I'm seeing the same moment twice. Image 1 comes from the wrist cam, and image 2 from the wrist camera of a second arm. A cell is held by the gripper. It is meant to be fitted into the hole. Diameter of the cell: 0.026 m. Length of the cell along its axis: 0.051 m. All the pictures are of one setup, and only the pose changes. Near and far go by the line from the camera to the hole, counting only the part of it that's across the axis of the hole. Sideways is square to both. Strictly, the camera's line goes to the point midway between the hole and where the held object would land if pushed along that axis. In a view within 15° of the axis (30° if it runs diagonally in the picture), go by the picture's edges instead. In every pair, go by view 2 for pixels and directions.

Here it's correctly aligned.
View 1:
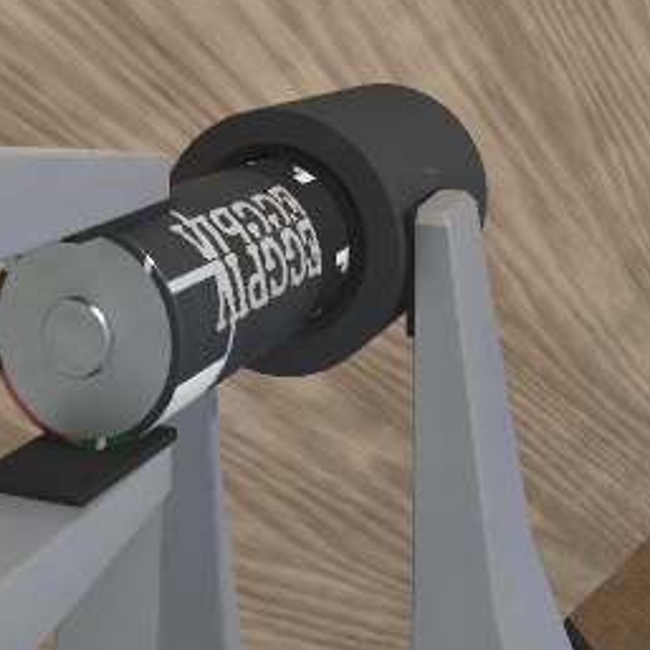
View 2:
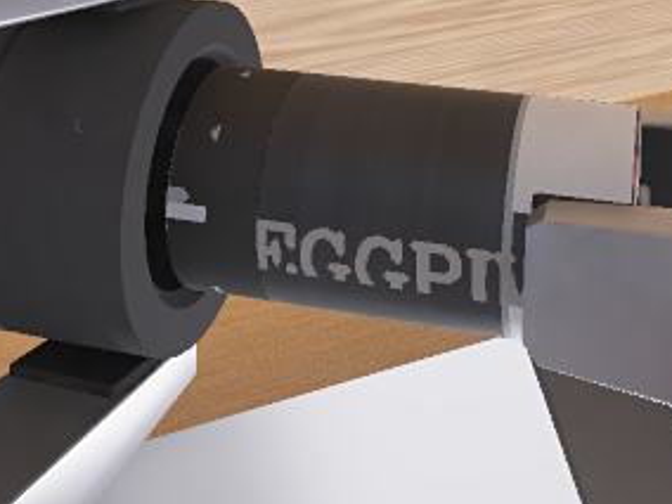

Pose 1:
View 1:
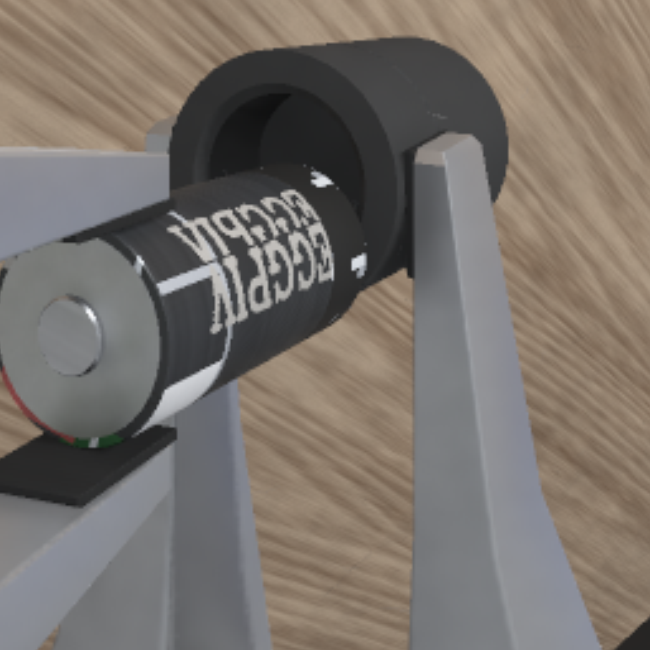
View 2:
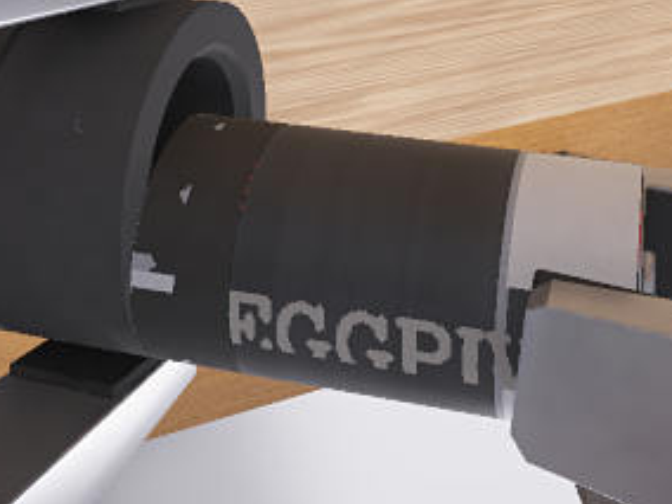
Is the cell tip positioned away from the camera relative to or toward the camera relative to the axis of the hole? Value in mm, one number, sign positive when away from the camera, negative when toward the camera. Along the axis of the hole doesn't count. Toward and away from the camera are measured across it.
-7.5
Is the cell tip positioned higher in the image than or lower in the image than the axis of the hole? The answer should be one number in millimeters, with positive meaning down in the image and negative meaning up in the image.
+6.8
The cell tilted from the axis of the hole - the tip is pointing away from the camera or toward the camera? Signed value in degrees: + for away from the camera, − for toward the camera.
-0.5
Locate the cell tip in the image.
(182, 231)
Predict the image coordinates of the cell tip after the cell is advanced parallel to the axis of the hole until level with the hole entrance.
(168, 229)

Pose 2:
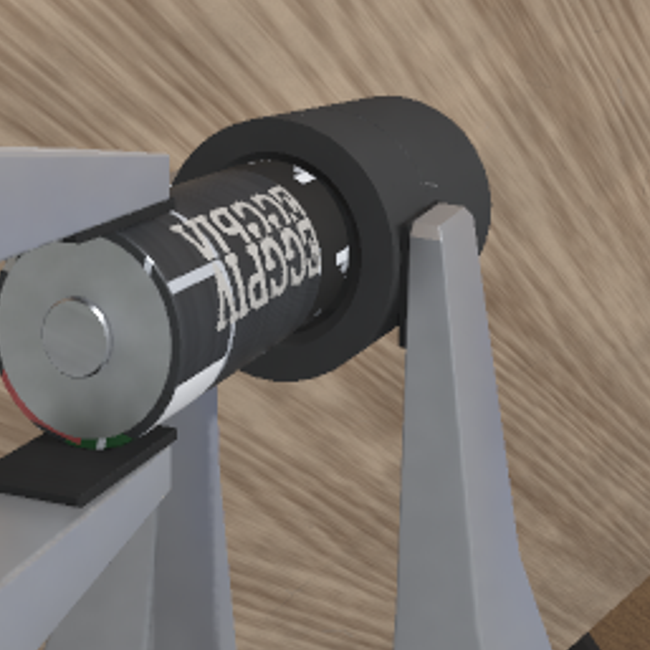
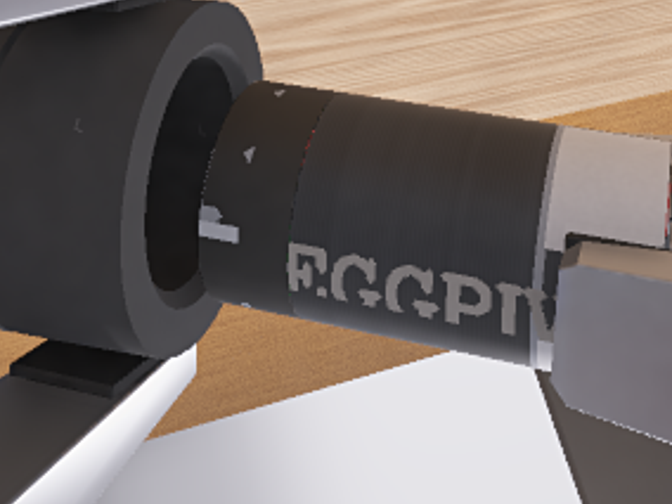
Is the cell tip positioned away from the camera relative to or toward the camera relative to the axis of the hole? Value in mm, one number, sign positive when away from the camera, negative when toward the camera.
+2.5
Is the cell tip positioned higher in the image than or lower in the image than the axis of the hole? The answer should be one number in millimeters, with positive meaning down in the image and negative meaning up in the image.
+1.2
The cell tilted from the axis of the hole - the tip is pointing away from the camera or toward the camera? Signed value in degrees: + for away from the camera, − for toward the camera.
0.0
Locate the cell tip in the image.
(242, 187)
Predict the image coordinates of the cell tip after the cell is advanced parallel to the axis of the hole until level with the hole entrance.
(210, 183)
